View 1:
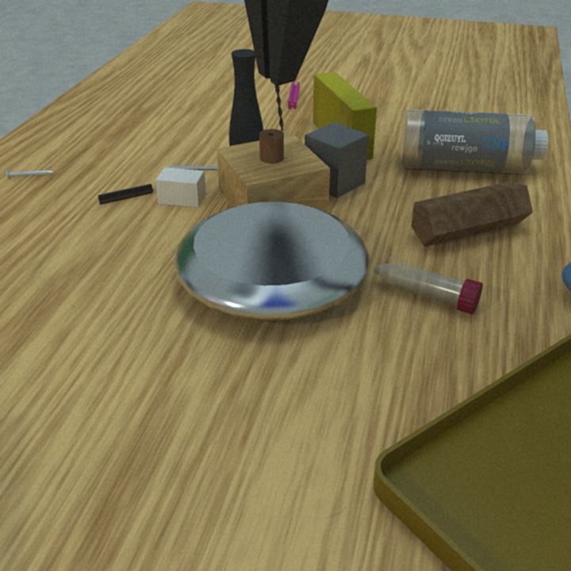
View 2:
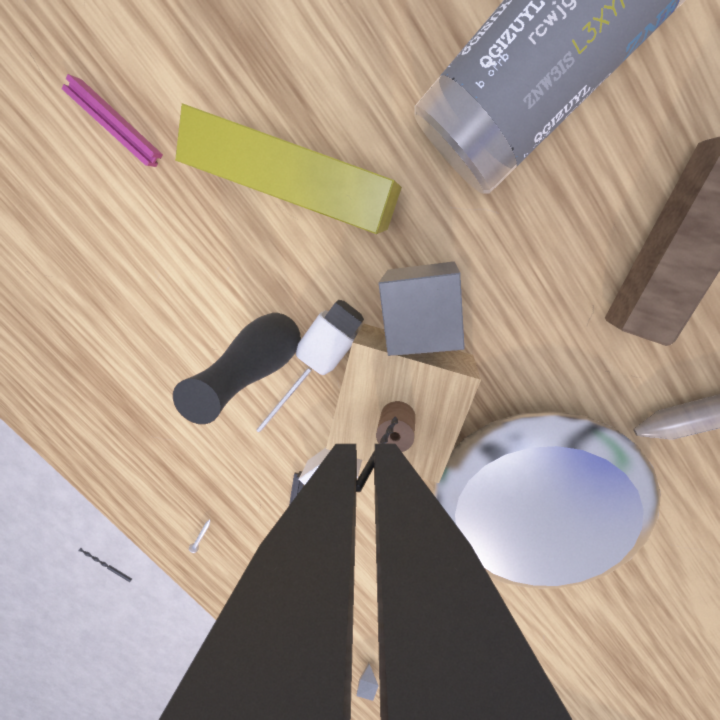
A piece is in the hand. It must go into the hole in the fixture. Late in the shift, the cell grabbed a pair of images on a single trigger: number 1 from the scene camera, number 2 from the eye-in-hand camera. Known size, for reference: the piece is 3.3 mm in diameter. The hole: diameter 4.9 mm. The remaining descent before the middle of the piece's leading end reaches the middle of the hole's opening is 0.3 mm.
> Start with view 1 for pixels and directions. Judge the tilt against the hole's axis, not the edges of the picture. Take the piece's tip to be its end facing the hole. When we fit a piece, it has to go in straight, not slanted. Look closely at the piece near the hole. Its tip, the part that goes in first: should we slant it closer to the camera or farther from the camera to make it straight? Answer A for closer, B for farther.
B
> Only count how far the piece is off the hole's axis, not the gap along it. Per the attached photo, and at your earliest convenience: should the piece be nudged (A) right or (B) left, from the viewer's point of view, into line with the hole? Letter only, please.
B
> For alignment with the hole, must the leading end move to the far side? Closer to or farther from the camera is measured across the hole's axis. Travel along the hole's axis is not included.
No
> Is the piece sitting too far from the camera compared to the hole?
Yes
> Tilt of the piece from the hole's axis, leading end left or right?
Right
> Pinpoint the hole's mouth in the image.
[271, 134]
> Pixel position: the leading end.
[282, 130]
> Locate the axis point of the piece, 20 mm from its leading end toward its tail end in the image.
[279, 103]
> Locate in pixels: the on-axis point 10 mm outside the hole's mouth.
[271, 121]
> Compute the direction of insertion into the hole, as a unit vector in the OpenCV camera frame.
[0.00, 0.81, 0.59]
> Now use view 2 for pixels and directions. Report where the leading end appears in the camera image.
[396, 419]
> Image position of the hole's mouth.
[394, 436]
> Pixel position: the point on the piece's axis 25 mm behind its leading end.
[380, 447]
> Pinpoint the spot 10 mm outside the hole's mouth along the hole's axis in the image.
[393, 448]
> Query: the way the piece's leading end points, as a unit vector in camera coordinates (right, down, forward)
[0.33, -0.34, 0.88]
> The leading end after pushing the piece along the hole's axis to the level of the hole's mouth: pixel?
[396, 419]
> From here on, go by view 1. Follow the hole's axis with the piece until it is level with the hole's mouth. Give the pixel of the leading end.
[282, 130]
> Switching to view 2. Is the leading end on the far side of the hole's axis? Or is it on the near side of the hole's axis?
Near side
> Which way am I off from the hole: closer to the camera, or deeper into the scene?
Closer to the camera.
